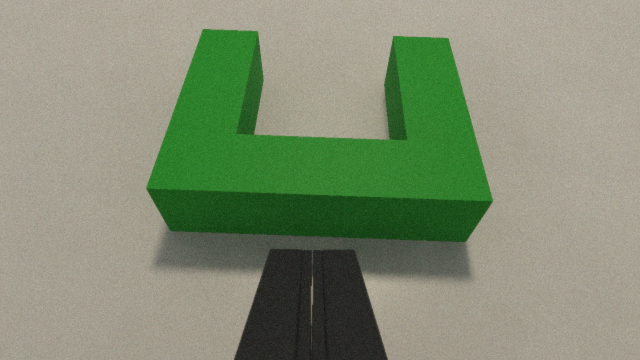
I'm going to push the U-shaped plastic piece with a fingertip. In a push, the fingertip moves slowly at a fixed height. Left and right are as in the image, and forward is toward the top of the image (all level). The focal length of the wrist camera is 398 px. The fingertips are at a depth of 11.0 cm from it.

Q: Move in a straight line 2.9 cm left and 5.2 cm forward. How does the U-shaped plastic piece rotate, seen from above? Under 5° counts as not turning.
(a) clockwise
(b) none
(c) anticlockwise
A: a

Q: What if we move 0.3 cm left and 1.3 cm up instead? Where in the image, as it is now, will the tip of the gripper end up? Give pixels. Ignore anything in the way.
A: (300, 267)

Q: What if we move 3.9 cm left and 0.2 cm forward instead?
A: (172, 278)

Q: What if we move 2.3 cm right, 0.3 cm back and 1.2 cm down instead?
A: (390, 312)
